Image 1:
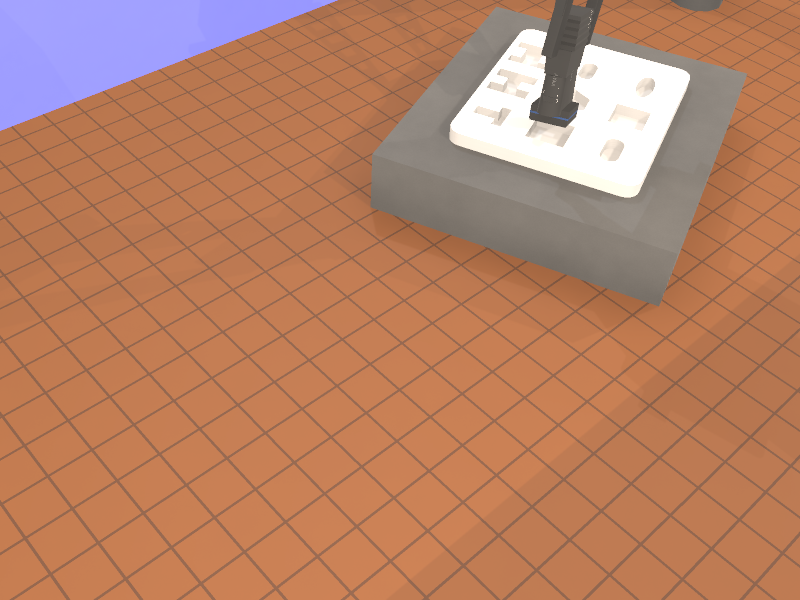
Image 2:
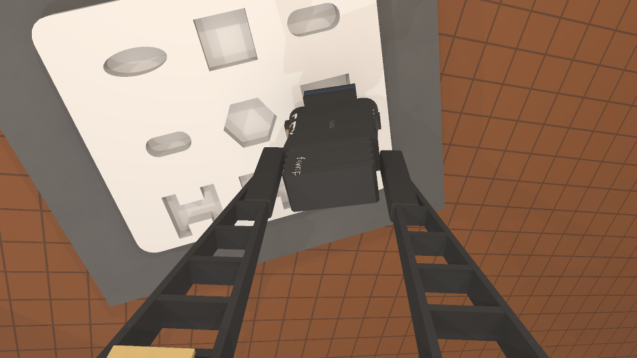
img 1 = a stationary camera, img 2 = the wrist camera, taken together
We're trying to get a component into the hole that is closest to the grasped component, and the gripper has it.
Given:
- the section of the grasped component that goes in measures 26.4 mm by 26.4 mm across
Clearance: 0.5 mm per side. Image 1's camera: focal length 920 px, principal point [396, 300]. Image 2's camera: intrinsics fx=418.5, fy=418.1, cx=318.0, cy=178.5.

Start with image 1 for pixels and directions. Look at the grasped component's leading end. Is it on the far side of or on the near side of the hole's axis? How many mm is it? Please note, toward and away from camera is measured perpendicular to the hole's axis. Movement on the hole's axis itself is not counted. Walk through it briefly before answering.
Image 1: leading end at [552, 119], hole at [550, 131]
Image 2: leading end at [333, 109], hole at [328, 103]
Let g be the gap along the axis, d the offset away from image 1's camera, and s the offset to the right in image 1
s ≈ -0.2 mm
In image 1 it looks 8.5 mm out along the axis: 0.83 g + 0.56 d = 8.5
In image 2 it looks -0.1 mm across the axis (right is positive): -0.97 d + 0.25 s = -0.1
Solving: g = 10.2 mm, d = 0.1 mm
Answer: far side, 0.1 mm
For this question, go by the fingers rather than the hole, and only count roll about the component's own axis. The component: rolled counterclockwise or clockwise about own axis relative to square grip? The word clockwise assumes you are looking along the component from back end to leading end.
counterclockwise
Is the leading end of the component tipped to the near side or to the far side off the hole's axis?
near side
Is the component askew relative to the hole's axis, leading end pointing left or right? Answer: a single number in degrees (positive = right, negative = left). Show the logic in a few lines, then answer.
Leading end at [552, 119]
50 mm back along its center line: [567, 45]
If it were straight, that would be at [565, 53]
The difference has a component of 0.0 px right
At about 1.55 px/mm, that's 0.0 / 1.55 = 0.0 mm
Its back end leans asin(0.0 / 50) = 0° that way
Answer: 0
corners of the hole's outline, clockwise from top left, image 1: [538, 116], [575, 127], [562, 147], [525, 136]
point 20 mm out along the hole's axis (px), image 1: [555, 106]
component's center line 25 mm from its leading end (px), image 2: [332, 131]
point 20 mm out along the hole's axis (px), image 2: [338, 115]
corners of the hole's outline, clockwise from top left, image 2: [299, 85], [348, 73], [355, 119], [309, 131]
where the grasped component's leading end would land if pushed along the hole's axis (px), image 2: [328, 103]
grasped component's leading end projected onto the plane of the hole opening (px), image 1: [550, 131]
